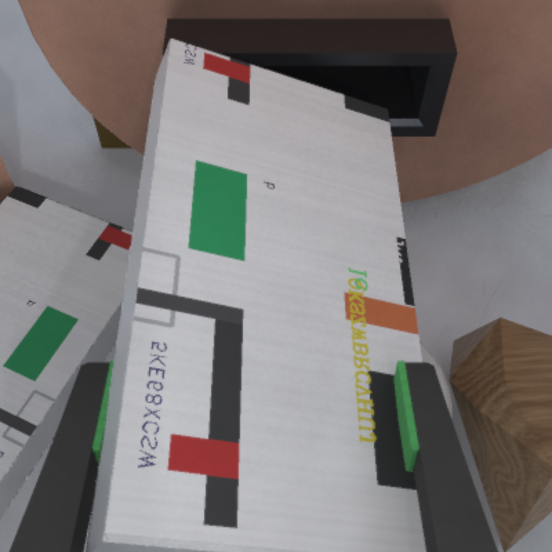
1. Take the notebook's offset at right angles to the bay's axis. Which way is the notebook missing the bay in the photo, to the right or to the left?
It's missing it to the left.
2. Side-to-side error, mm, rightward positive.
-9.0 mm
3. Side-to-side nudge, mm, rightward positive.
9.0 mm
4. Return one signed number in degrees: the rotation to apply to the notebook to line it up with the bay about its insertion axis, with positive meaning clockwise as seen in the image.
-23
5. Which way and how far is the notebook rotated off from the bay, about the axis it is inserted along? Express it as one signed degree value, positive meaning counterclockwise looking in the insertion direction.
-23°
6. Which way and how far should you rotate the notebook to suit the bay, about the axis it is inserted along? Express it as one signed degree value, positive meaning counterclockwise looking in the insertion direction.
+23°
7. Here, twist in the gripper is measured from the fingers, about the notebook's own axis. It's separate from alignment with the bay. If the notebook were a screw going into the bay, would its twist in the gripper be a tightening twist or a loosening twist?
It would be a tightening twist of 23 degrees.
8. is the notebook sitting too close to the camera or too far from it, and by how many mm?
too close to the camera, 7.7 mm
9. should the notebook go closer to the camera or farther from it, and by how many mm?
farther from the camera, 7.7 mm
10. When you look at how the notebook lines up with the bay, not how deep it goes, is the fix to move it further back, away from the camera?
Yes
